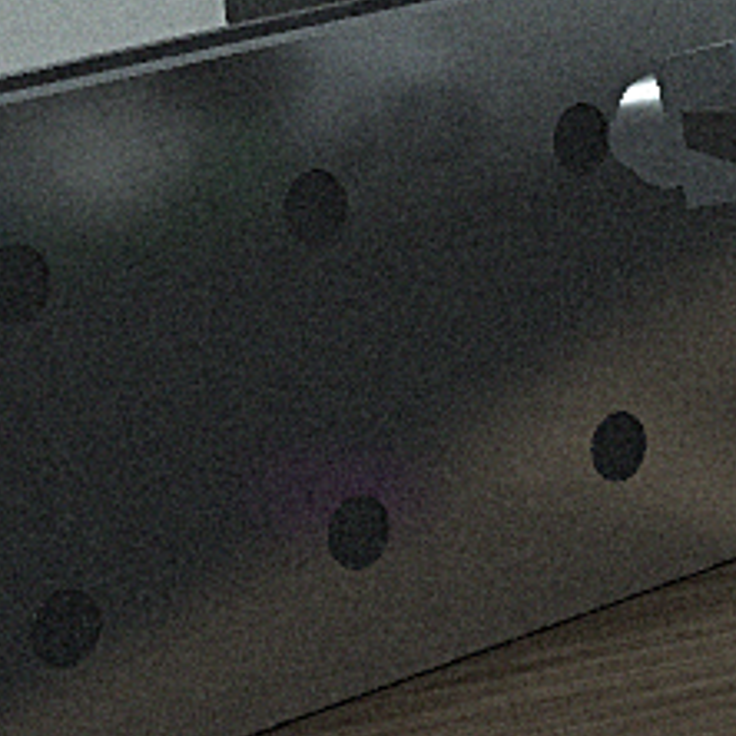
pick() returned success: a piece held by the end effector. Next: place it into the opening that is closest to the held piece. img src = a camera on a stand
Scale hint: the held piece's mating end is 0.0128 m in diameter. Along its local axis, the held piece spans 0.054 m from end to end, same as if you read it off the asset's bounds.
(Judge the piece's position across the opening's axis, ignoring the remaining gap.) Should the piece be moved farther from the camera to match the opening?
Yes
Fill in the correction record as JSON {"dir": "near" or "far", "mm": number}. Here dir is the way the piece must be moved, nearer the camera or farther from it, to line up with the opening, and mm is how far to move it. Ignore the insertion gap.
{"dir": "far", "mm": 10.2}
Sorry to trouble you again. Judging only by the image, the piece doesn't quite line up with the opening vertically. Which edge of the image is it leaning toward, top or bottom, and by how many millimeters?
Top, 1.6 mm
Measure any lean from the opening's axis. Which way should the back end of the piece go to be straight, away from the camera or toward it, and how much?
Away from the camera, 5 degrees.
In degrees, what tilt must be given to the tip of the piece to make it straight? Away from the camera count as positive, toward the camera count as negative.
-5°
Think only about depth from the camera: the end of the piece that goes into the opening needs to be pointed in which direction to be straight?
Toward the camera
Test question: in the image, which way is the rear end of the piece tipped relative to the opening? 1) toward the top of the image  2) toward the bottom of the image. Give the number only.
1
